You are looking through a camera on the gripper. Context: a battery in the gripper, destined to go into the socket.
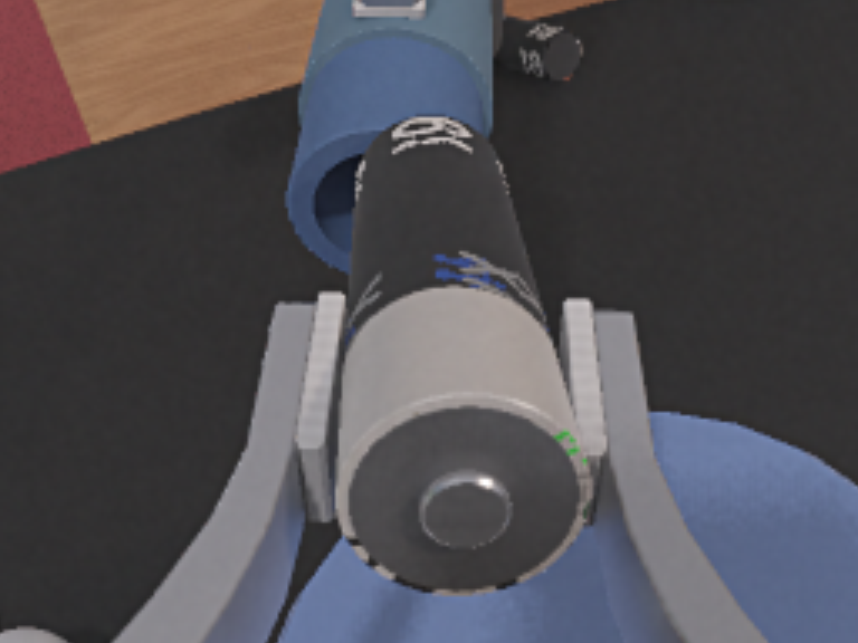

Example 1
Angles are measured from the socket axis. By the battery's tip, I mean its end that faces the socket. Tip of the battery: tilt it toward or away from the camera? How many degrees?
Toward, 17°

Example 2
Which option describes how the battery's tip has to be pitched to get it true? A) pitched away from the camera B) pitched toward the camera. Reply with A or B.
B

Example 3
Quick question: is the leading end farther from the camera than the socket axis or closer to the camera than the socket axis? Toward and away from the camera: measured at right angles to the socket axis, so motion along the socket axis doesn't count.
closer

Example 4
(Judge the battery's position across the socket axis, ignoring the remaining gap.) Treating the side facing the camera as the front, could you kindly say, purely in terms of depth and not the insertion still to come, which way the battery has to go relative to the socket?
Toward the back

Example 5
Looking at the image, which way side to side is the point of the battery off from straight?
Left

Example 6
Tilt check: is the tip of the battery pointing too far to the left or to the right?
left
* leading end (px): [429, 184]
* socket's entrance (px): [384, 209]
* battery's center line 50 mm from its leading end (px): [452, 395]
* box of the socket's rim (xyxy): [313, 151, 455, 263]
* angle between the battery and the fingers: 16°
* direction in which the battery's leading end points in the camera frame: [-0.09, -0.37, 0.93]
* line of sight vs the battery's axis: 20°
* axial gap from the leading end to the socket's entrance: 3.4 mm
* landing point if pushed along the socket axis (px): [430, 168]
